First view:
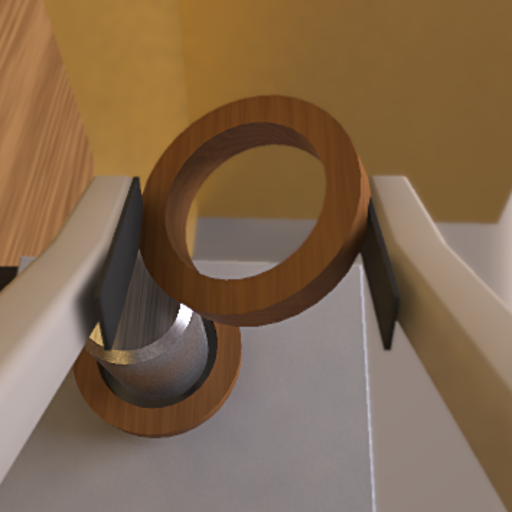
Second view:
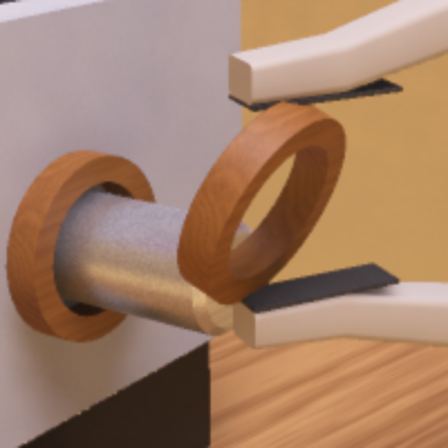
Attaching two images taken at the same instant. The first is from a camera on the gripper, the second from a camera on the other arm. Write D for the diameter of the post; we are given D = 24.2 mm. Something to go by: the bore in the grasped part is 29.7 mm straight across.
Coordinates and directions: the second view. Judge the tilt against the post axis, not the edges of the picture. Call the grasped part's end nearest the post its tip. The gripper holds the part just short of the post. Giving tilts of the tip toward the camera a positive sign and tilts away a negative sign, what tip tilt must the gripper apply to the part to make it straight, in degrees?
-9°

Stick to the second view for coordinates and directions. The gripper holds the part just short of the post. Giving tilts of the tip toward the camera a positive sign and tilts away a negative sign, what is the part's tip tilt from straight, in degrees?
+9°

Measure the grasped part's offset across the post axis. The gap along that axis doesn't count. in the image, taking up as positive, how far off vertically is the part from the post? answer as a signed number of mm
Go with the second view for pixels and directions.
+17.7 mm

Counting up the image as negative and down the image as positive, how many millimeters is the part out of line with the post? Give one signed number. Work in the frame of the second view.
-17.7 mm

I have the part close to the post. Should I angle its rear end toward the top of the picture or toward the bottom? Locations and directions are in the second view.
Top

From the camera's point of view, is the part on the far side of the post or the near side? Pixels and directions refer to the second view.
The near side
